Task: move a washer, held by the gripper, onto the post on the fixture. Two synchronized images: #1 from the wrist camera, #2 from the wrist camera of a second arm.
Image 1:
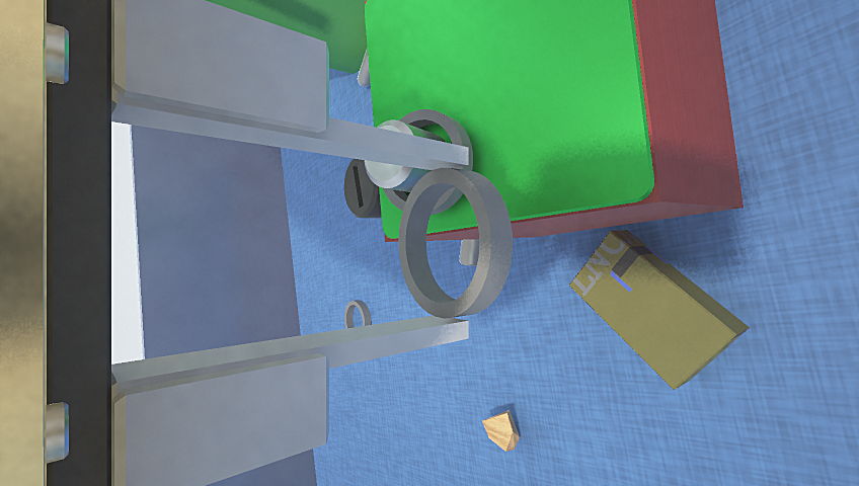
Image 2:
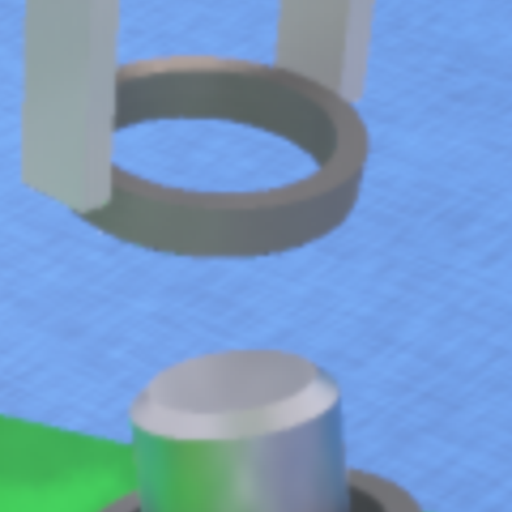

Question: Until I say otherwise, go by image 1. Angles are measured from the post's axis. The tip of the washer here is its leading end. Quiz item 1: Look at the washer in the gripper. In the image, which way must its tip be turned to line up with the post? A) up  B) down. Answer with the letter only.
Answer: B

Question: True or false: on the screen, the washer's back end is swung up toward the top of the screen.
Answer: False

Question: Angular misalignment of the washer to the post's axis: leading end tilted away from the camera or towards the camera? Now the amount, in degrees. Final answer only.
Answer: Towards, 19°

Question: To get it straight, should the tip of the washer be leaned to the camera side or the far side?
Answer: Lean it 19° to the far side.

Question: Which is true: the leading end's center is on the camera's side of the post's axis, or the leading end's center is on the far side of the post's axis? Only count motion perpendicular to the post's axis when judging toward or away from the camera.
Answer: Camera's side

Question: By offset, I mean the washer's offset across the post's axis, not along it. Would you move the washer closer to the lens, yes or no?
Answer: No

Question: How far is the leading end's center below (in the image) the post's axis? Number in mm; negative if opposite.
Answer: 20.1

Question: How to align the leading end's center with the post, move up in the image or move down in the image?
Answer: Up
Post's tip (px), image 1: [384, 153]
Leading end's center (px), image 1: [459, 242]
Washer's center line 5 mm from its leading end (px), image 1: [443, 243]
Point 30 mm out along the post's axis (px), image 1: [302, 131]
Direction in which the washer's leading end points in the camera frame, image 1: [0.81, -0.01, 0.59]
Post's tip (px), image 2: [231, 380]
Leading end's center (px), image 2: [201, 178]
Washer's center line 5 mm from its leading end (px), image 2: [208, 140]
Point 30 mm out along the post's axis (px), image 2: [201, 89]
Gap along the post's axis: 8.7 mm
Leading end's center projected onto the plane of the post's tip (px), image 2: [209, 250]
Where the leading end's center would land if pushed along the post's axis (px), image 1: [477, 242]

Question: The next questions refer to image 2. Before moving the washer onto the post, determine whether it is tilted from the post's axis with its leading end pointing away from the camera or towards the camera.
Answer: Away

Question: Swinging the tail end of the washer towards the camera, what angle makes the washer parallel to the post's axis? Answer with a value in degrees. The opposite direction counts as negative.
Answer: -14

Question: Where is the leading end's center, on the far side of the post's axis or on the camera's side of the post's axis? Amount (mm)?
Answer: Far side, 40.9 mm

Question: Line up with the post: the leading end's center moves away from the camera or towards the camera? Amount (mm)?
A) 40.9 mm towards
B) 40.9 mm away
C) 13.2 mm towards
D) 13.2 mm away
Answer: A
